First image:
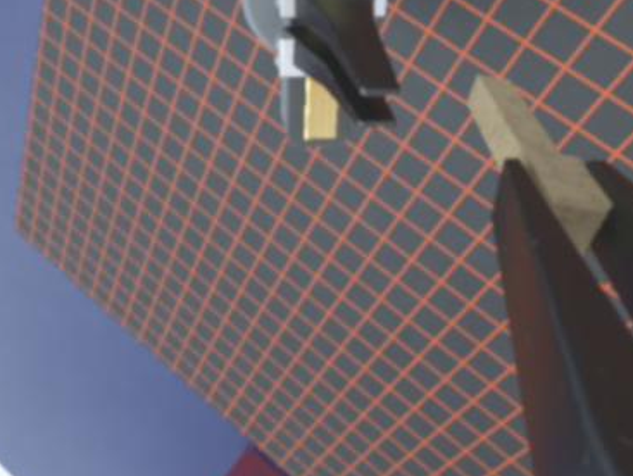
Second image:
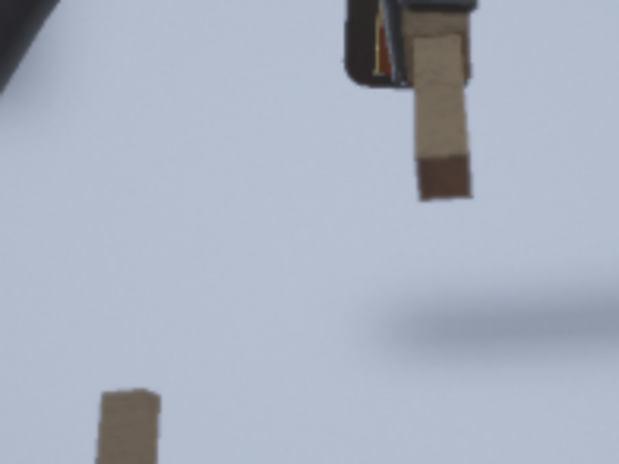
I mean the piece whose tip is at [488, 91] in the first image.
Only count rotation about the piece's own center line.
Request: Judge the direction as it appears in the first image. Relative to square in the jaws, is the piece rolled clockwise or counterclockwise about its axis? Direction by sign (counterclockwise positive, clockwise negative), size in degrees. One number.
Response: -9

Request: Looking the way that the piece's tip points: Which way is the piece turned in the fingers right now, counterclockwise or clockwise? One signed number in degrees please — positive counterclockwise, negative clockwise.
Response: -9

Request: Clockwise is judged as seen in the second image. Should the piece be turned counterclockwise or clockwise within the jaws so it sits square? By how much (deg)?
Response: 9 deg clockwise

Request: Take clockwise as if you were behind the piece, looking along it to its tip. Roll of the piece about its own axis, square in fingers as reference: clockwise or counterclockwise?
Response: Clockwise
